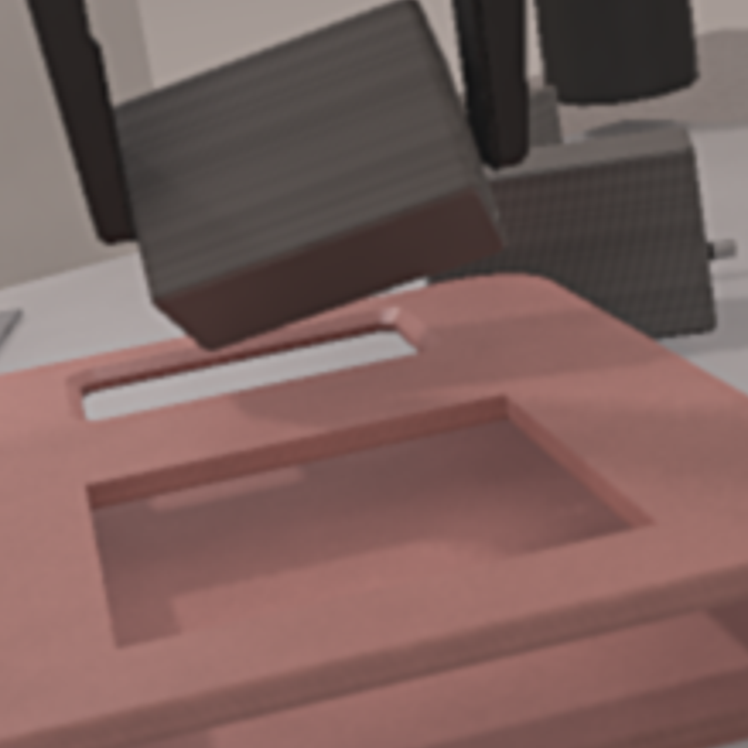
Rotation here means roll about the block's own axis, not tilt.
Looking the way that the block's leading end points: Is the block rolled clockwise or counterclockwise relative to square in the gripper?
clockwise
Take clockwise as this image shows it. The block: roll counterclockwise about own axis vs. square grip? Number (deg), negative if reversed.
18.9
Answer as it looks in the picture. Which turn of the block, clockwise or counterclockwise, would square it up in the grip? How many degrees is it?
clockwise, 18.9°
